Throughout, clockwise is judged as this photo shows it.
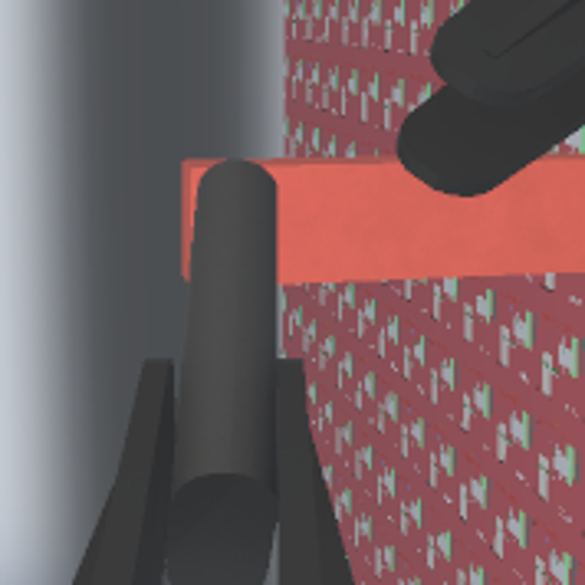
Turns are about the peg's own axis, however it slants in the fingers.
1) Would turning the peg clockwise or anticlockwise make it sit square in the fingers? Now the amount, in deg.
Anticlockwise, 6.4°
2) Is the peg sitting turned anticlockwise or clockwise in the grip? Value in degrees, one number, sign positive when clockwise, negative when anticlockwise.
+6.4
